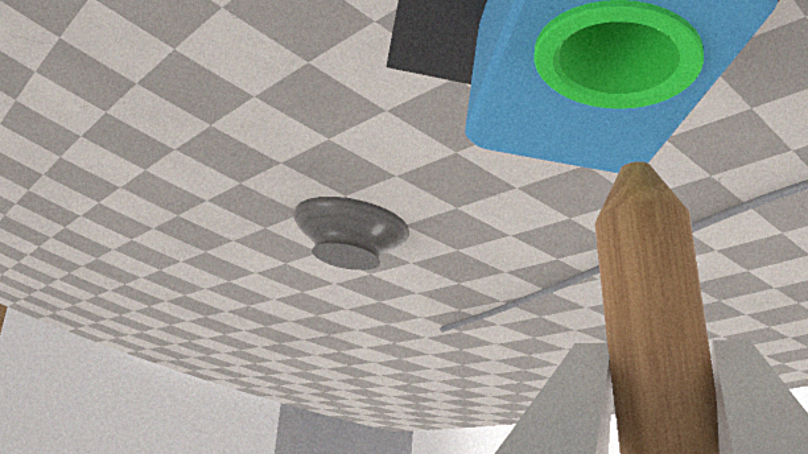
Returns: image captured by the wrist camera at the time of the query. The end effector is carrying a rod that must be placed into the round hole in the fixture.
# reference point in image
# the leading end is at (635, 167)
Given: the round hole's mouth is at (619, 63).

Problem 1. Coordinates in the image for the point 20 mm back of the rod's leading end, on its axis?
(649, 275)
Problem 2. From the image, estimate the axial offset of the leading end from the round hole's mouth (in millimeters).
9.0 mm
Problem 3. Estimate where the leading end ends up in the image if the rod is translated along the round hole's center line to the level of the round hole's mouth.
(635, 124)
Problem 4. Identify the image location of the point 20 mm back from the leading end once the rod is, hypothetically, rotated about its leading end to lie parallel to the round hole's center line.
(636, 273)
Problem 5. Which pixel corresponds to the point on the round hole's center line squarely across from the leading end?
(618, 110)
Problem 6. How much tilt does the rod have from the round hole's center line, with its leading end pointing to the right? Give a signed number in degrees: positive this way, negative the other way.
-6
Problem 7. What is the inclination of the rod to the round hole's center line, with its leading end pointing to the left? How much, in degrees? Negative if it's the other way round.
+6
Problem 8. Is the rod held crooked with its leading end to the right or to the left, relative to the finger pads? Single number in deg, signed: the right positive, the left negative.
-6
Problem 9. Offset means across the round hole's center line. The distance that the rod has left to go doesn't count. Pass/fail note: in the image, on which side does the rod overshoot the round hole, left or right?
Right
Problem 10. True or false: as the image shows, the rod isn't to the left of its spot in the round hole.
True
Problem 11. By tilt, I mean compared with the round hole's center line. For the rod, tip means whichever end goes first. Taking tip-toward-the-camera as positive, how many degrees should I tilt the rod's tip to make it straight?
-5 degrees
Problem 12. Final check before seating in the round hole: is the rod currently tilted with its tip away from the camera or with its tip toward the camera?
It is tilted with its tip 5° toward the camera.
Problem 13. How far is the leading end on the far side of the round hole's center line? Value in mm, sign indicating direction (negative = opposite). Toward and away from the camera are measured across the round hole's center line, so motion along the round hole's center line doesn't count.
+18.9
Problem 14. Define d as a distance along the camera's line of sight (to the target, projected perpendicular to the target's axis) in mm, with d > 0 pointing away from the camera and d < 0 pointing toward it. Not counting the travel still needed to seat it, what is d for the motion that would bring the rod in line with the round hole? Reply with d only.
-18.9
